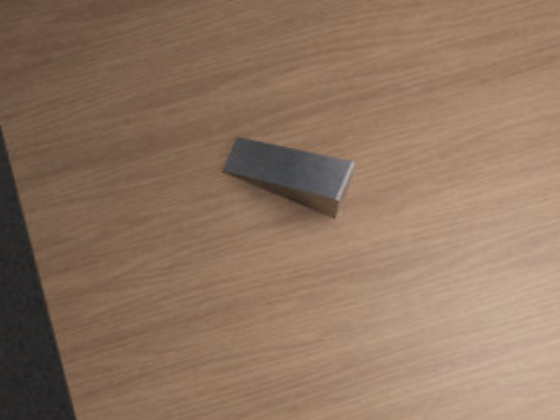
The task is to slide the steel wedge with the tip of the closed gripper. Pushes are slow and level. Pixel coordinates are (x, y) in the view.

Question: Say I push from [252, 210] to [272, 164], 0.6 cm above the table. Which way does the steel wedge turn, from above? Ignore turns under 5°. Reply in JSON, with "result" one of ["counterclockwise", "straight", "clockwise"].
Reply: {"result": "clockwise"}
